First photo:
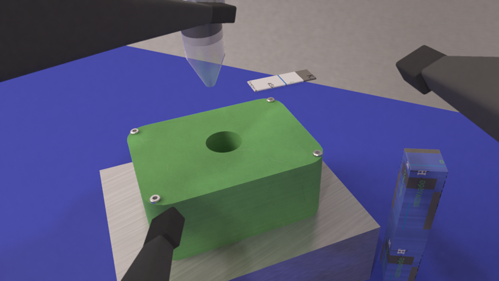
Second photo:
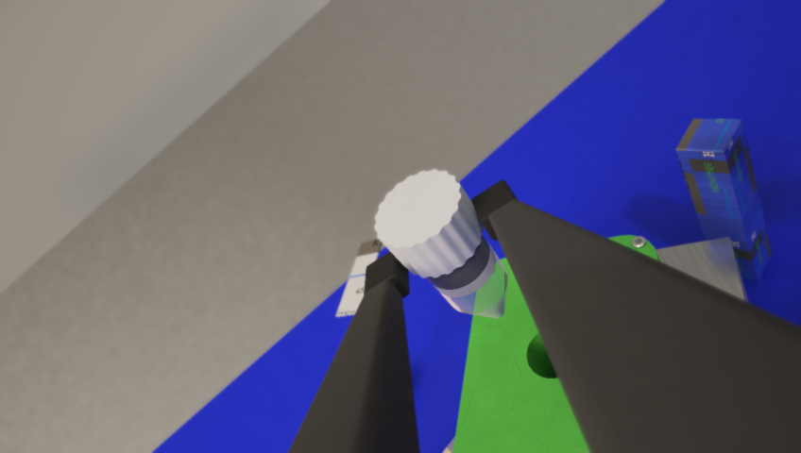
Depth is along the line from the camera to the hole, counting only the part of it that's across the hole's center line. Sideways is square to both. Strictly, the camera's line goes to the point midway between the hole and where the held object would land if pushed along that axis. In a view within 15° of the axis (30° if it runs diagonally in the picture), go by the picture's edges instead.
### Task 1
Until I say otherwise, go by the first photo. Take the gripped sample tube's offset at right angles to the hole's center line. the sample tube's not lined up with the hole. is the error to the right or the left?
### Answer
to the left

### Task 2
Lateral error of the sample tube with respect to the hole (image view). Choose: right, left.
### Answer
Left

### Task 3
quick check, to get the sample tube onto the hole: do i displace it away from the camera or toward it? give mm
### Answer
toward the camera, 4.2 mm

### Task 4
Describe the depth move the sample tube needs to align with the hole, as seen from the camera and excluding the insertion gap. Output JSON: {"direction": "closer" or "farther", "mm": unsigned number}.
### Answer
{"direction": "closer", "mm": 4.2}

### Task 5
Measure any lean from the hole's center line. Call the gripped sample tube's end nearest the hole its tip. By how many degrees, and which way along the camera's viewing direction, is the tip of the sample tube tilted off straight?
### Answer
6° away from the camera

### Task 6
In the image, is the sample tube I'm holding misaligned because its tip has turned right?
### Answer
Yes

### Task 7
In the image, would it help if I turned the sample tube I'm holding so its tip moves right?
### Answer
No

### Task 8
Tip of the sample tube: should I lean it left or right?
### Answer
Left.
